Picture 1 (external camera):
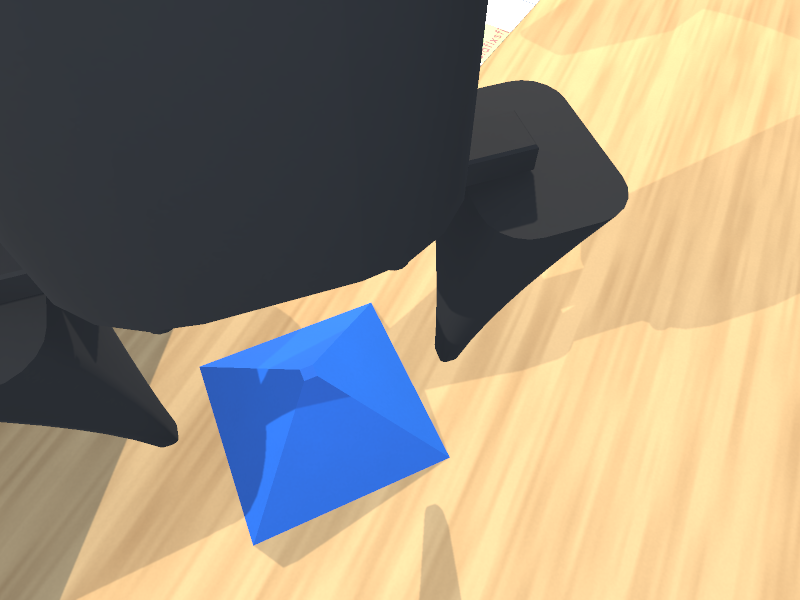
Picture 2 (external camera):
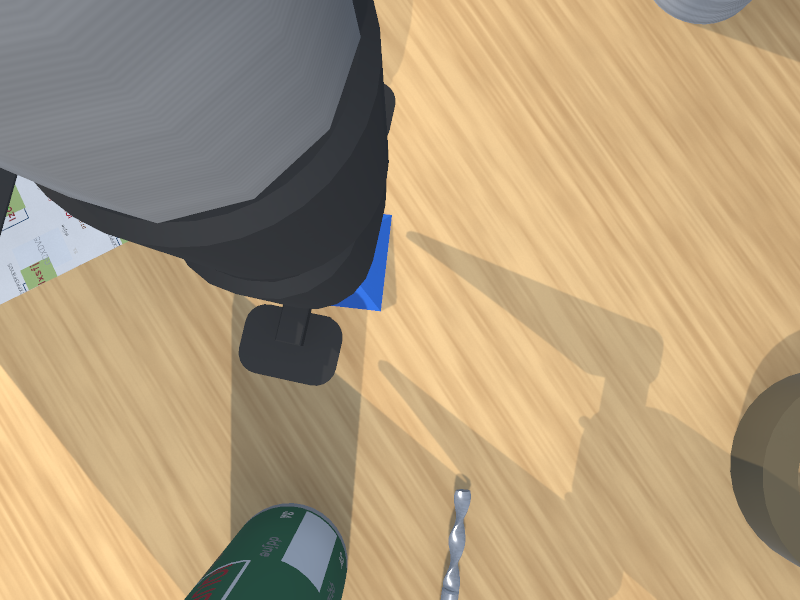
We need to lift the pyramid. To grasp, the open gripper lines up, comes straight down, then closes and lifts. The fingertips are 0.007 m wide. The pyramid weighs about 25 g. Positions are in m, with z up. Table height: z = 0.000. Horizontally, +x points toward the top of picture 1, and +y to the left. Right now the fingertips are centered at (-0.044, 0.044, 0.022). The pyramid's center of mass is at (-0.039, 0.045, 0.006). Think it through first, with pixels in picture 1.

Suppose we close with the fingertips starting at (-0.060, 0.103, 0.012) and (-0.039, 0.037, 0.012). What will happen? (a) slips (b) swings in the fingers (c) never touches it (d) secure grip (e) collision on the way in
Open fingertips: (83, 468) and (341, 390)
Their height above the table: 0.012 m
Way in: a finger hits the pyramid at (342, 385).
Answer: e
